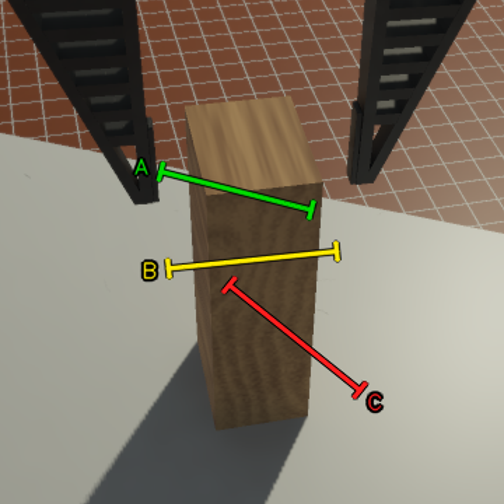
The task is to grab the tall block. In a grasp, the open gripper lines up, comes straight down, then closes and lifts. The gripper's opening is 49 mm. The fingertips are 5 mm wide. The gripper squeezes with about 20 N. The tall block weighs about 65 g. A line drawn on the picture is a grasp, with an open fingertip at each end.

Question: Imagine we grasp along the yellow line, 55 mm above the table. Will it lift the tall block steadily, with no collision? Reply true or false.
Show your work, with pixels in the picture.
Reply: Open fingertips: (168, 268) and (336, 251)
Way in: clear.
The fingers overlap it by 40 mm from their tips.
Width at the pads: 29 mm
Once gripped, the pads press on it head-on.
Weight: about 65 g
Center of mass: (250, 273), 3 mm horizontally from the middle of where it's gripped
The pads can hold that.
Answer: true
